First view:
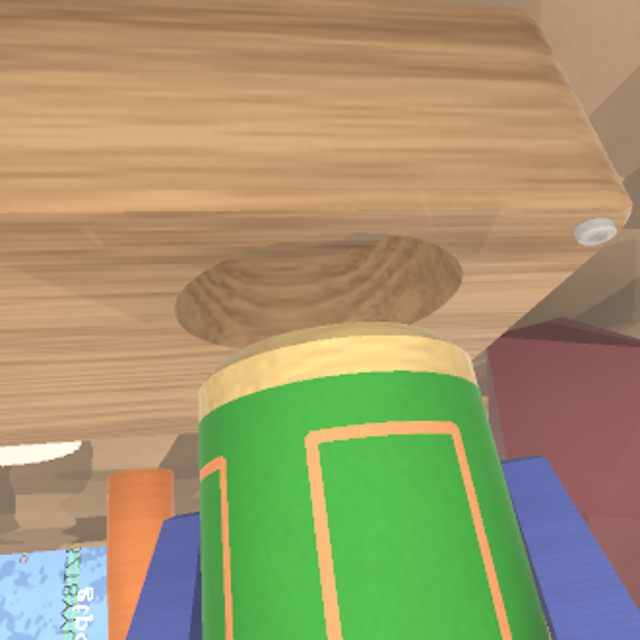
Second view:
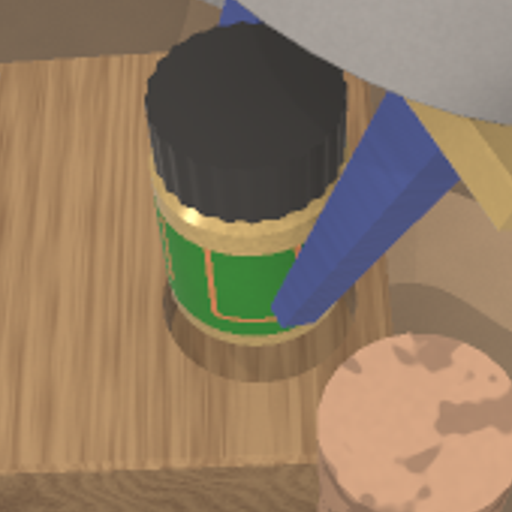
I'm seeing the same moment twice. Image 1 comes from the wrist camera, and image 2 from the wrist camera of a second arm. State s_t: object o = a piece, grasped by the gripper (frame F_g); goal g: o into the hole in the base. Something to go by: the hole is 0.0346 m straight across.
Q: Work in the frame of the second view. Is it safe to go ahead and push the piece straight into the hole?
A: Yes. It's lined up and straight, so guide it straight in.
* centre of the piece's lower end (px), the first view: [331, 365]
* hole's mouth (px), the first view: [319, 301]
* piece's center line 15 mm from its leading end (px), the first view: [355, 526]
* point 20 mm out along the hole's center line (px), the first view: [349, 497]
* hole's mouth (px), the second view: [259, 297]
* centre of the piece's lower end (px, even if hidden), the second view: [257, 276]
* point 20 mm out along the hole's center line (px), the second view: [255, 232]
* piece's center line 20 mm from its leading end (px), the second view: [252, 206]
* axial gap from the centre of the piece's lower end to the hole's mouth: 0.74 cm
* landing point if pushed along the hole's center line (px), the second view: [258, 299]
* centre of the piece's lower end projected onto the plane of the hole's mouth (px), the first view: [321, 301]
